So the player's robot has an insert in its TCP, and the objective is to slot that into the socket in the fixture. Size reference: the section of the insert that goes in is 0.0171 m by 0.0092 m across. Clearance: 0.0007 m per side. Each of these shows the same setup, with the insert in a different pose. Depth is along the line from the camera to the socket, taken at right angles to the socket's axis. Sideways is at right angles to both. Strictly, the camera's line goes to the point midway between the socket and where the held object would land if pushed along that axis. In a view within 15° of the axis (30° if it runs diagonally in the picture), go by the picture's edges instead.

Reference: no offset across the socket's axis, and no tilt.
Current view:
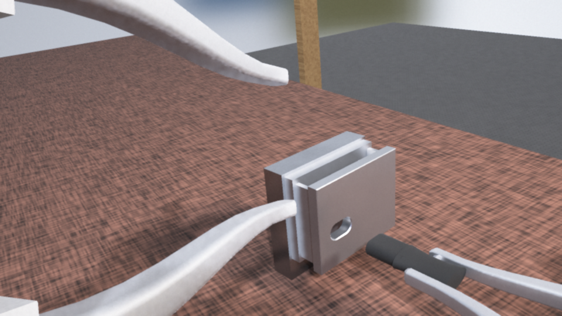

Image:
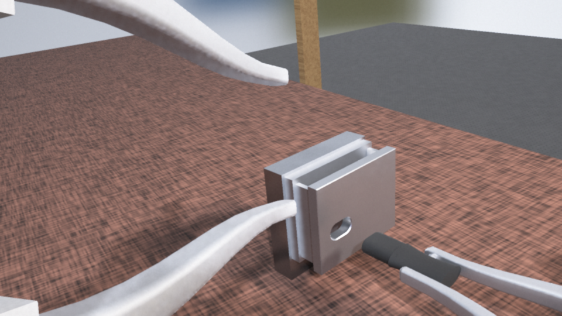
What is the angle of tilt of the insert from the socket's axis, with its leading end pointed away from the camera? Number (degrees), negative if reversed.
-0.2

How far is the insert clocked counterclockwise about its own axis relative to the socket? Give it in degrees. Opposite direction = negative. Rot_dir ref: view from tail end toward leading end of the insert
0.0

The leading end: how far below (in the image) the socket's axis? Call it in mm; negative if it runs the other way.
0.0
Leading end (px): [370, 241]
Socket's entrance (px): [341, 228]
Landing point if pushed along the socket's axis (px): [341, 228]

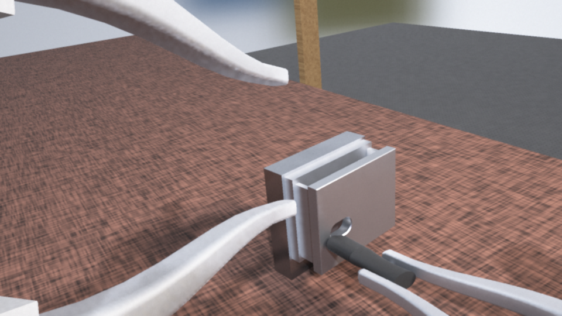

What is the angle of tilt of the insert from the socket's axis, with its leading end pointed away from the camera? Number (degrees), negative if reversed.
1.0

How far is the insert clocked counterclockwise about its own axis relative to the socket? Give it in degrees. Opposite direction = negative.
-24.0

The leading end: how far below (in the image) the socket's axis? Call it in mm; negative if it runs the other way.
8.7
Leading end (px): [336, 242]
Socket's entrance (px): [341, 228]
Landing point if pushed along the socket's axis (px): [333, 241]

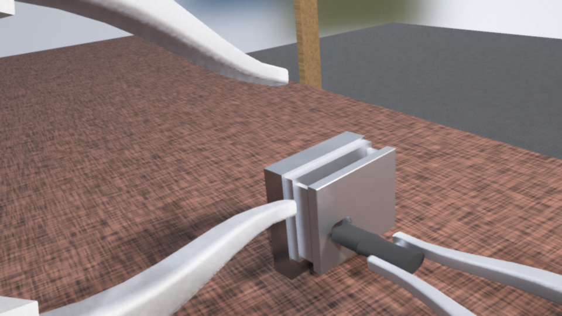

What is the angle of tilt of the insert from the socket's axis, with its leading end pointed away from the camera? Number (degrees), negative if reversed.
-2.0

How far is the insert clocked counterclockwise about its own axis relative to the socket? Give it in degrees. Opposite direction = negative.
-4.0

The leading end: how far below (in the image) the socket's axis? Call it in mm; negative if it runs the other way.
2.1
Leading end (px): [340, 232]
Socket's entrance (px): [341, 228]
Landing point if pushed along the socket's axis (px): [337, 230]

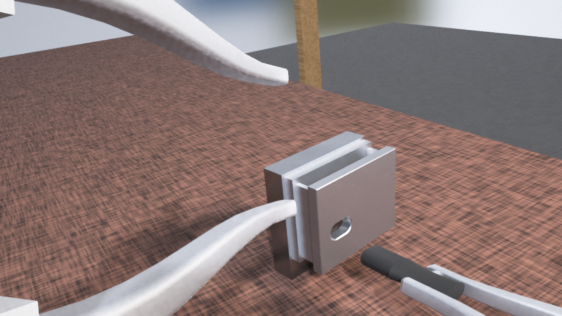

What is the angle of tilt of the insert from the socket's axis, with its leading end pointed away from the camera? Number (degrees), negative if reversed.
0.1

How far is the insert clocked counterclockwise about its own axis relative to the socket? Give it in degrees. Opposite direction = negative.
-12.7

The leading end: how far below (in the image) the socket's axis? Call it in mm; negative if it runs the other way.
6.5
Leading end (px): [369, 254]
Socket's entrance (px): [341, 228]
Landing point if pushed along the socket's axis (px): [329, 235]

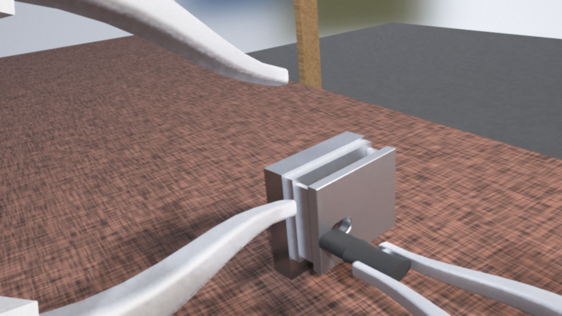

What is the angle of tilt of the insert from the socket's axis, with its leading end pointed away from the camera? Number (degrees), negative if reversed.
-0.1

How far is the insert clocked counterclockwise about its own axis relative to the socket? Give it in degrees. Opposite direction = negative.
0.0

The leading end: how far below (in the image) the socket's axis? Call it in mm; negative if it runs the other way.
8.3
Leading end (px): [328, 238]
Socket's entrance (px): [341, 228]
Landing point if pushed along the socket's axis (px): [328, 238]

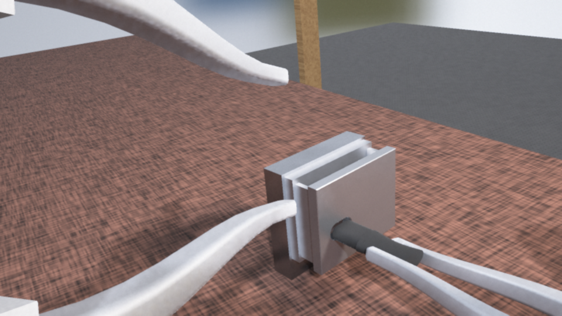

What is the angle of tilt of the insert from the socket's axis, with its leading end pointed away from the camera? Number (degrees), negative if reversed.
0.1

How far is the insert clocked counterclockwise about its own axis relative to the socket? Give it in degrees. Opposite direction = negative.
0.0

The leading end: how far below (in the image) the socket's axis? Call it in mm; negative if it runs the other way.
0.4
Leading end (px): [341, 229]
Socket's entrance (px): [341, 228]
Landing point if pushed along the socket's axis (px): [341, 229]

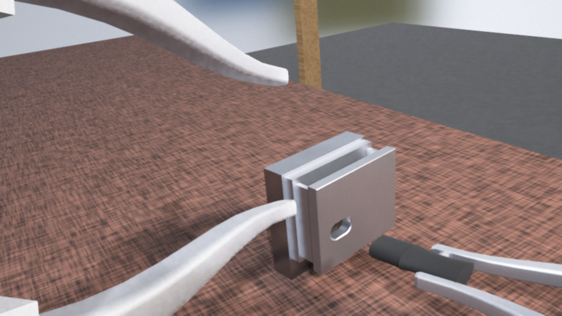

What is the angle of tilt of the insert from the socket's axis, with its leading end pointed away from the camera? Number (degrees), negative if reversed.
-0.8

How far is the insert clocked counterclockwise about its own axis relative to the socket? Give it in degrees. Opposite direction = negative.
0.0
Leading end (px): [377, 245]
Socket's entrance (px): [341, 228]
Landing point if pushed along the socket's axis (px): [337, 227]
